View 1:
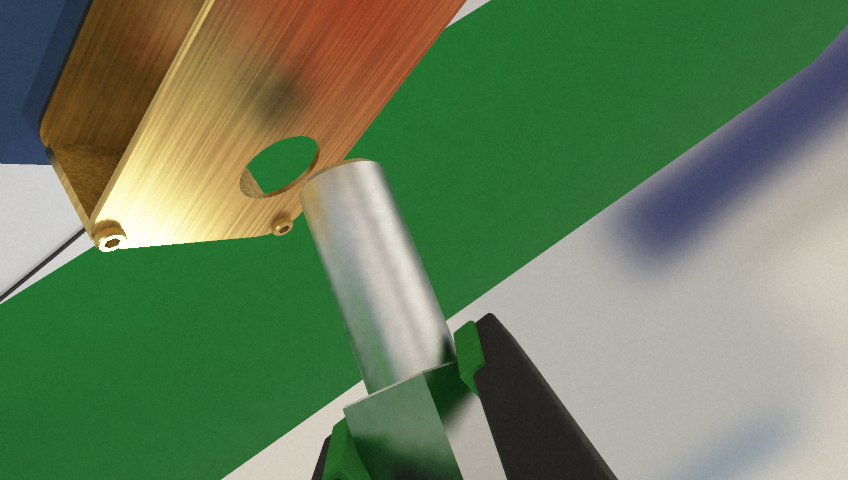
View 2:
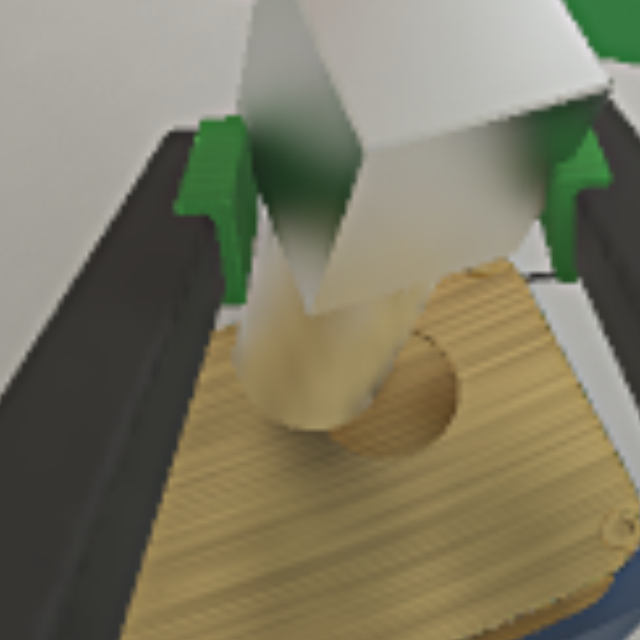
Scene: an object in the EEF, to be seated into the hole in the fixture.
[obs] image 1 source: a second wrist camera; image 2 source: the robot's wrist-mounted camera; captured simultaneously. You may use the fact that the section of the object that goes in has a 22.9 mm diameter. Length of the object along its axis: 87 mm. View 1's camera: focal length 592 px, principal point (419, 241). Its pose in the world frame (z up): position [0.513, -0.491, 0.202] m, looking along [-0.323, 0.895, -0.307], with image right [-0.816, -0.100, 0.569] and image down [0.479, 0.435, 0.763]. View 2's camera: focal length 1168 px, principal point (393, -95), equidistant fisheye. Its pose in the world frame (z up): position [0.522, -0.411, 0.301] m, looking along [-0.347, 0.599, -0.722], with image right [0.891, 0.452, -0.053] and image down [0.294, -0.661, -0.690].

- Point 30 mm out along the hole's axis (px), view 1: (341, 256)
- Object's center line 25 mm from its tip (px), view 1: (373, 267)
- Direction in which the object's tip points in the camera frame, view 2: [-0.20, 0.69, 0.69]

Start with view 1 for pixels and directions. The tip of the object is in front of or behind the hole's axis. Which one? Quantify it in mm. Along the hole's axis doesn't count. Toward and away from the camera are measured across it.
2.6 mm in front

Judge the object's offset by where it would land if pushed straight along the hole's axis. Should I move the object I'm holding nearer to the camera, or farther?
I should move it farther.
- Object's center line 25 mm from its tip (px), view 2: (333, 296)
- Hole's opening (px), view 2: (386, 391)

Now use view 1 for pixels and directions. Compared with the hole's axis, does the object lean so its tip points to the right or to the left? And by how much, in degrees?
14° right

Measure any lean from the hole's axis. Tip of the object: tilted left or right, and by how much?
Right by 14°
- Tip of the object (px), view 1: (339, 177)

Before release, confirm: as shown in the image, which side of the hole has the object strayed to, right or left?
Right

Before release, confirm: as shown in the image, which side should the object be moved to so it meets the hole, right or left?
Left
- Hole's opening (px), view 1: (280, 168)
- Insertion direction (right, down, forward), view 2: [0.05, 0.69, 0.72]
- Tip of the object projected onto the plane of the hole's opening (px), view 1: (312, 140)
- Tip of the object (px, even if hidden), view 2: (307, 364)
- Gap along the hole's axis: 13.2 mm
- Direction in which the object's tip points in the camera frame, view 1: [-0.36, -0.90, 0.25]
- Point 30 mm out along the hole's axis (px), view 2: (374, 319)
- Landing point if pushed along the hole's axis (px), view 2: (317, 393)

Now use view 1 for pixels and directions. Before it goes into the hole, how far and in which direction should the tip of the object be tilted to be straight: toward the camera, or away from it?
4° away from the camera

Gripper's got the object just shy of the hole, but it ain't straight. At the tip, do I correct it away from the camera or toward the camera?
Away

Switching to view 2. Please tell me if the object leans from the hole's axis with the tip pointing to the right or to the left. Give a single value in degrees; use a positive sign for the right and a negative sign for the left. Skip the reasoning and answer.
-14

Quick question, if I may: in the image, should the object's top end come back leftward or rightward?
It should come back 14° leftward.
